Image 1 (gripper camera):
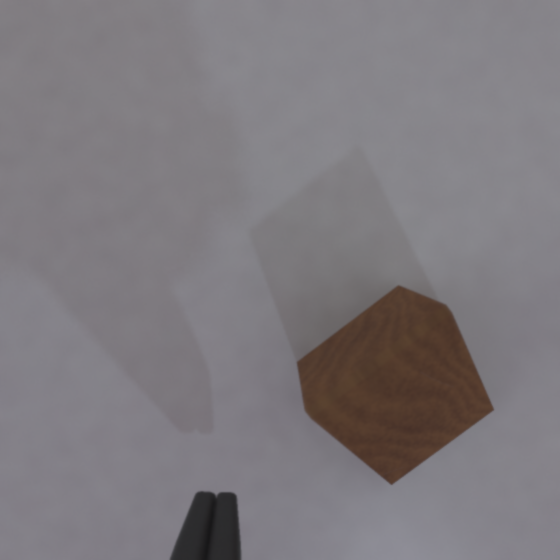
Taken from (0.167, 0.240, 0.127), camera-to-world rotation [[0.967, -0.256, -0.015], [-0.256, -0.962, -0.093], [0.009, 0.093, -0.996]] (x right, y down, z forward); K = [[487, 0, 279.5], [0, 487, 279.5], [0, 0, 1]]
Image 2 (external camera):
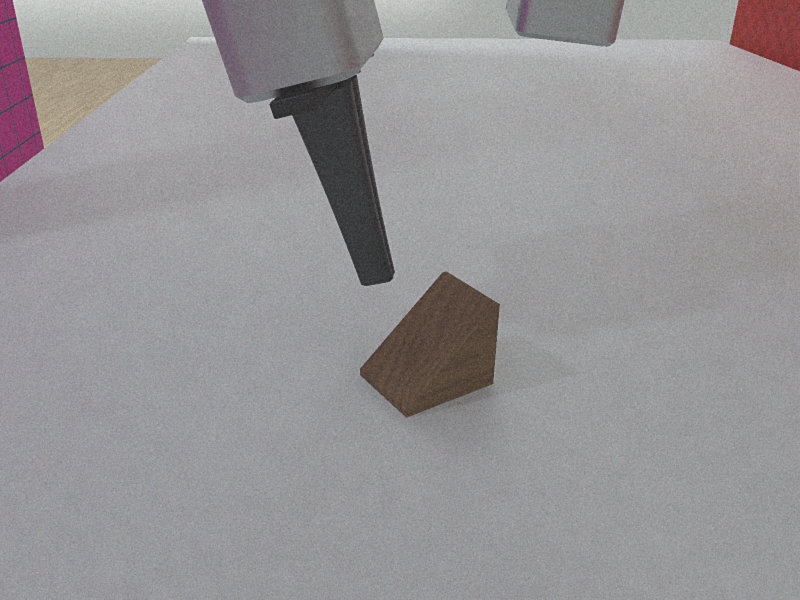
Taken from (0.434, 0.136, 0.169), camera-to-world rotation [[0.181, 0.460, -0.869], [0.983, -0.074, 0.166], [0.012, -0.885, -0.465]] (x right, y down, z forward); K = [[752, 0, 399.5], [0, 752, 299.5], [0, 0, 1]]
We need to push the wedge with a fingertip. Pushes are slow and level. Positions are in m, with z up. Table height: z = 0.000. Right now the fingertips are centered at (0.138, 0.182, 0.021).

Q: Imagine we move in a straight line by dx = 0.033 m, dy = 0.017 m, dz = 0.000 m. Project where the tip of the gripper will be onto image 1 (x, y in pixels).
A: (338, 406)

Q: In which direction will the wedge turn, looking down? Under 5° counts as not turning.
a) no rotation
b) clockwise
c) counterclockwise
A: b

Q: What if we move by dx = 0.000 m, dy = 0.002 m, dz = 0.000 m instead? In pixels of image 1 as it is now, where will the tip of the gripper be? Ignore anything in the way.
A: (213, 503)
